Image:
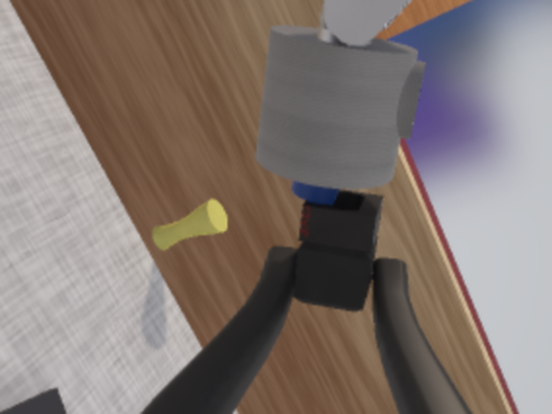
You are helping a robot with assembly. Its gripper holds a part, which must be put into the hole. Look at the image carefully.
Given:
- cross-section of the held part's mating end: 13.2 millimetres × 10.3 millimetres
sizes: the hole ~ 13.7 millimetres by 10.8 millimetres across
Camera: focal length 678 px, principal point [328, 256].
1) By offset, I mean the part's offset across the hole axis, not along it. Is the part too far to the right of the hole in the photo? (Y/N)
N

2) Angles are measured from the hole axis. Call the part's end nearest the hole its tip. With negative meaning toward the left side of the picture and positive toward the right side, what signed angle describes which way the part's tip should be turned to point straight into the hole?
+2.7°
